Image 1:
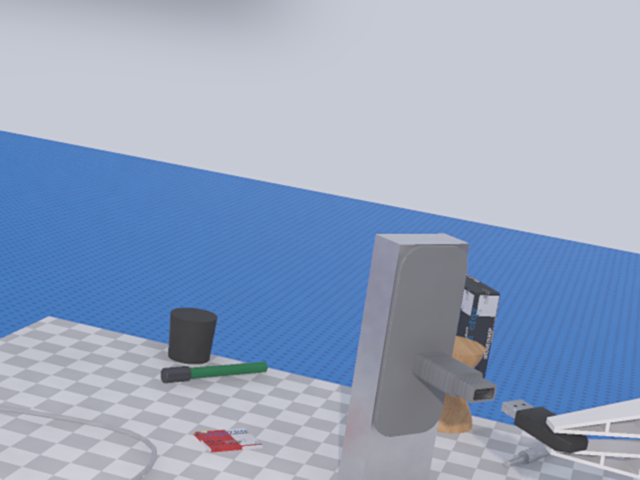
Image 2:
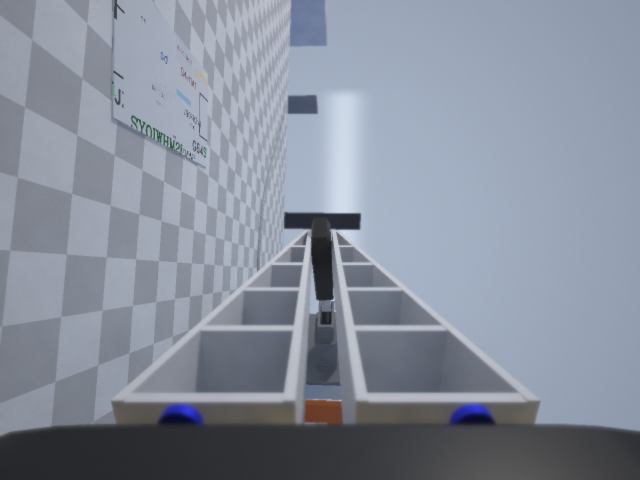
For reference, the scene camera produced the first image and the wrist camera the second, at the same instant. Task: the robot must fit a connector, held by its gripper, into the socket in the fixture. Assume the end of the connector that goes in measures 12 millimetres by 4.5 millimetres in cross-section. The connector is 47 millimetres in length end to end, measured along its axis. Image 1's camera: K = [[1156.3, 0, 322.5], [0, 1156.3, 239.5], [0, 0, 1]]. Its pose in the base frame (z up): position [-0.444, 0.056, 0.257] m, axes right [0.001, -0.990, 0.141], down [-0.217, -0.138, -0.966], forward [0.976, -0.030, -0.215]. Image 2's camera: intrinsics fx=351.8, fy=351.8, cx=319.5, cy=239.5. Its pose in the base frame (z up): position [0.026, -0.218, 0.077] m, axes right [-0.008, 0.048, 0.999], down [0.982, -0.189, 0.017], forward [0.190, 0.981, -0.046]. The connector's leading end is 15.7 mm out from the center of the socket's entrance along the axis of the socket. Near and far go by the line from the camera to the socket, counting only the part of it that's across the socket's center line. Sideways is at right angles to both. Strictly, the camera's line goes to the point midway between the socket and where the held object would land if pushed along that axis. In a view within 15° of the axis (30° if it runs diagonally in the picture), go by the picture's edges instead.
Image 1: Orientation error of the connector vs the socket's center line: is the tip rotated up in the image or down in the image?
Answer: Up
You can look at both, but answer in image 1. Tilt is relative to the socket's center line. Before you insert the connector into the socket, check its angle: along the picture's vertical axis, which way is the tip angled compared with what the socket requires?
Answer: Up
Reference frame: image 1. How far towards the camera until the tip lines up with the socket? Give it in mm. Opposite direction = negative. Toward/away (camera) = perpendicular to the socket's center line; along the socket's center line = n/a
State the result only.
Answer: 3.2
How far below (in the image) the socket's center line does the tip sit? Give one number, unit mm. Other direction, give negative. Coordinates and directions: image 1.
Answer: -1.7
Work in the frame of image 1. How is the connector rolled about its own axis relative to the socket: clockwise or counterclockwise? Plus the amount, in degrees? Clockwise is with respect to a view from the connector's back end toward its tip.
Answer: Counterclockwise, 2.6 degrees
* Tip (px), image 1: (510, 404)
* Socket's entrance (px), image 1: (483, 393)
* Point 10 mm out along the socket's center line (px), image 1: (497, 401)
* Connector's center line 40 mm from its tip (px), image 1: (569, 440)
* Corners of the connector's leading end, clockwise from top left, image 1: (502, 402), (520, 399), (519, 407), (500, 410)
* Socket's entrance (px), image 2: (326, 313)
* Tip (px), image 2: (326, 301)
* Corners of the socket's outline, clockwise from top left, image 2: (322, 303), (331, 303), (330, 324), (321, 323)
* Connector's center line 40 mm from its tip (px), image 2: (321, 239)
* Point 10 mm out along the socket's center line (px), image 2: (326, 301)
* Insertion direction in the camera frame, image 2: [0.02, 0.71, 0.70]
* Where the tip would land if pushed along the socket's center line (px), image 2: (326, 319)
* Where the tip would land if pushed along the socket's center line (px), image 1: (489, 392)
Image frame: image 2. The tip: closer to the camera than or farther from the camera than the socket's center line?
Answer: Closer
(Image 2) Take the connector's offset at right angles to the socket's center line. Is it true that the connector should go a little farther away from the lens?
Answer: Yes
